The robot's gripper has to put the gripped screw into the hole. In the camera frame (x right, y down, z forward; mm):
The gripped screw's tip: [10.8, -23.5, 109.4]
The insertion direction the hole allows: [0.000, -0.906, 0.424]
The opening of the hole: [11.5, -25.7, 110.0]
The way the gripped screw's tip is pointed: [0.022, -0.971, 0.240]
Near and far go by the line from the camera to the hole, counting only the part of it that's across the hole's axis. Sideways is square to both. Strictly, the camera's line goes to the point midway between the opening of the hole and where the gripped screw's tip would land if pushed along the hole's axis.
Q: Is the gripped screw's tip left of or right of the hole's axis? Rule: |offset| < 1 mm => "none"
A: none
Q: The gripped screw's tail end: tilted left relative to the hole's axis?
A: Yes
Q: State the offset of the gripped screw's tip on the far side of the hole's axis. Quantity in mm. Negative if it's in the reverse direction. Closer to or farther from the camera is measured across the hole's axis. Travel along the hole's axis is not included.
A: 0
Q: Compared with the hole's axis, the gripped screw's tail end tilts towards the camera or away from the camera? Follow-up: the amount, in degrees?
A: Away, 11°
